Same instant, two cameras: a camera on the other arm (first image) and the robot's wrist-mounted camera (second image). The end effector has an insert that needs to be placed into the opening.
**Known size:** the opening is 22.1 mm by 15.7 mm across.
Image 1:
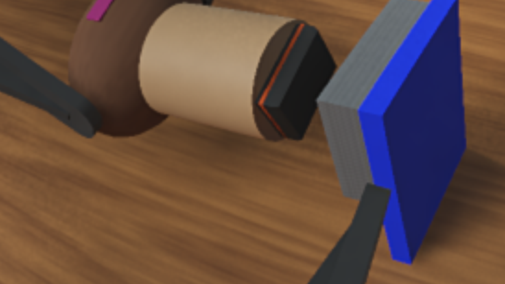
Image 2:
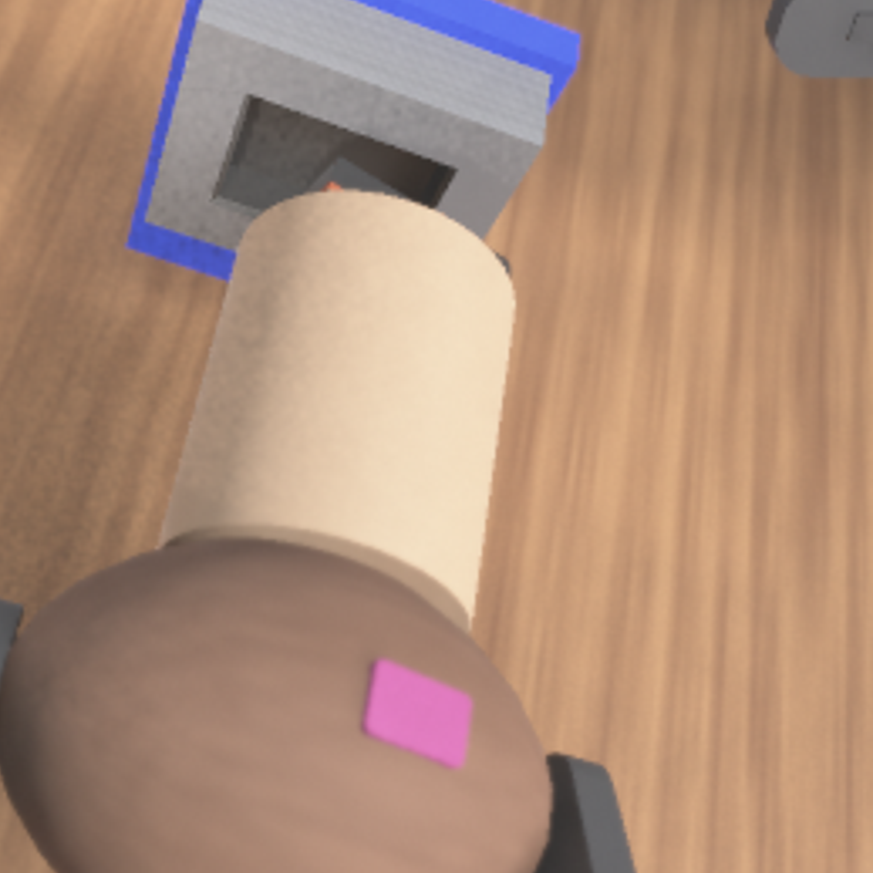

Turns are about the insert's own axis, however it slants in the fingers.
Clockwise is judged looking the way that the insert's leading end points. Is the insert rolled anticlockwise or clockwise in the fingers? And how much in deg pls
16 degrees clockwise
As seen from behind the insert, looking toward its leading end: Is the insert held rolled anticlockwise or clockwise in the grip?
clockwise
